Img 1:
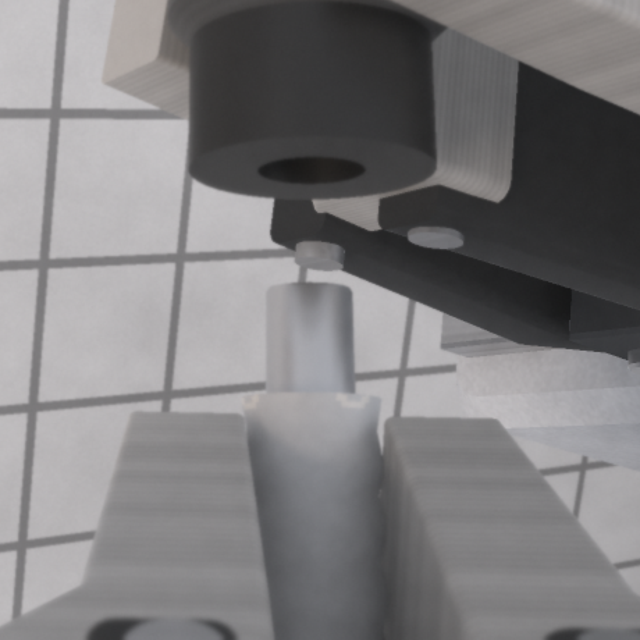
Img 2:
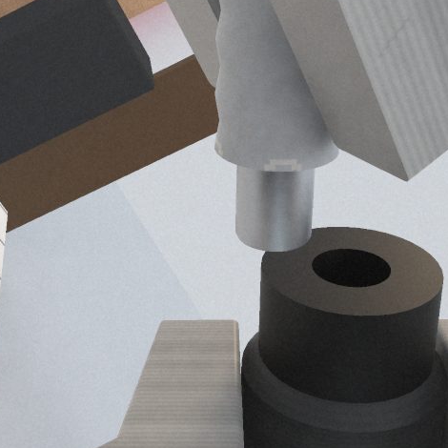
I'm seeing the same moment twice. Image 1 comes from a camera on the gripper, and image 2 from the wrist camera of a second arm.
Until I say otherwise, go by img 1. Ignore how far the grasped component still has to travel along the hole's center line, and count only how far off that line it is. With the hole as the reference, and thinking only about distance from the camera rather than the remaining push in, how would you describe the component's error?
Further from the camera than the target
